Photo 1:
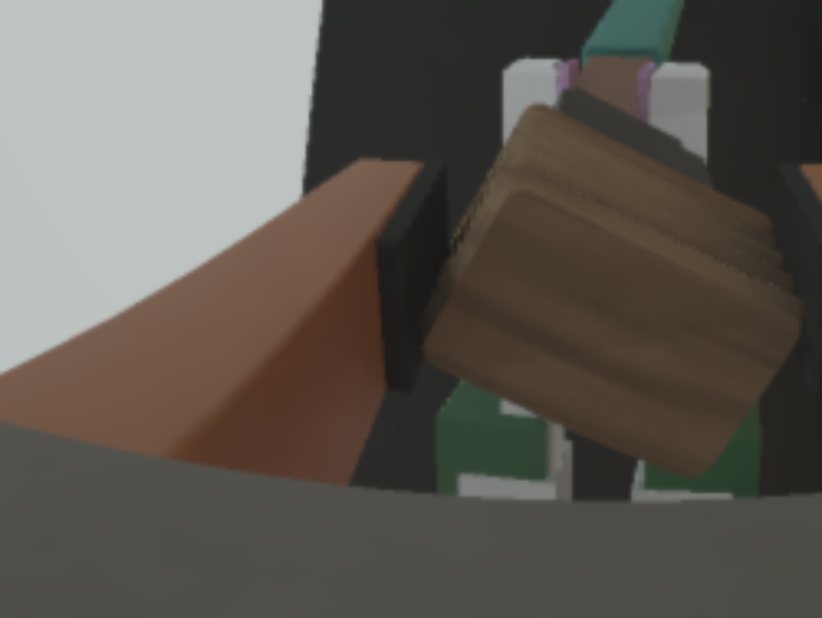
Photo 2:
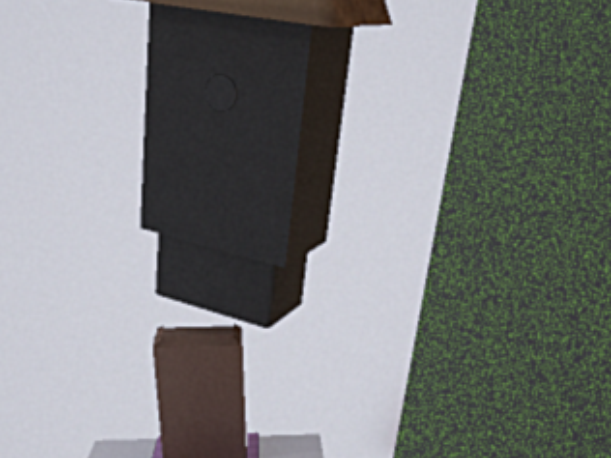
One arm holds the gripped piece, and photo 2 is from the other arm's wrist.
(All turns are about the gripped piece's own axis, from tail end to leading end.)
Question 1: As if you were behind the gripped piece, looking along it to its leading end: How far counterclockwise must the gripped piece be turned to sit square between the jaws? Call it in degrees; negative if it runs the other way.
28
